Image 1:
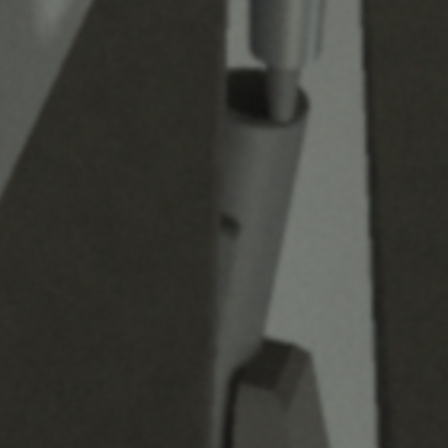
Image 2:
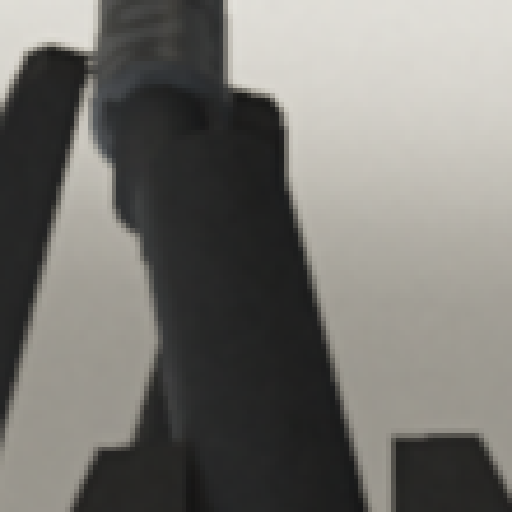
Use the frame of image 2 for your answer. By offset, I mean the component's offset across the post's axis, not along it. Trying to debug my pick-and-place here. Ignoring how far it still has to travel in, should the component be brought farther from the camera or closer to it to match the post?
Farther
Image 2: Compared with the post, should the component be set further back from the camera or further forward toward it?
Further back
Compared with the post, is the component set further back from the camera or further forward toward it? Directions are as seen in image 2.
Further forward
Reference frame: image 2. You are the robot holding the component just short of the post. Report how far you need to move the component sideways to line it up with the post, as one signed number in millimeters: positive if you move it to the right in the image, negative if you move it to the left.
-3.8 mm
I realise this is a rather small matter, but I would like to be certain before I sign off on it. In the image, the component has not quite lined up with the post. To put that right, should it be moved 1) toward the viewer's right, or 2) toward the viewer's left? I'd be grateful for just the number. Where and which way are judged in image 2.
2
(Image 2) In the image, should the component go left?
Yes
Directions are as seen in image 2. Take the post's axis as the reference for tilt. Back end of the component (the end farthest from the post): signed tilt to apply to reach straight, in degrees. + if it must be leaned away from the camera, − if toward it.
-3.4°
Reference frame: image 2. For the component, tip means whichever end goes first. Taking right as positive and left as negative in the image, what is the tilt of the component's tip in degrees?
-6.4°
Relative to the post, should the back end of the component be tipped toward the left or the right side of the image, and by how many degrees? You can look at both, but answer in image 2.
Toward the left side, 6.4 degrees
